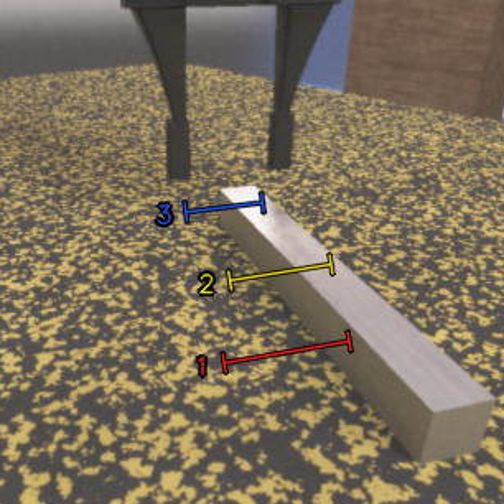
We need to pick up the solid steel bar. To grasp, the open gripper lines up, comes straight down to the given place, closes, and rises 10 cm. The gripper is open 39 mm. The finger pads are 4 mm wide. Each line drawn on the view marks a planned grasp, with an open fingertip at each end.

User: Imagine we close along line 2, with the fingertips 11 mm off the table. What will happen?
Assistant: It's held firmly, and lifts cleanly.
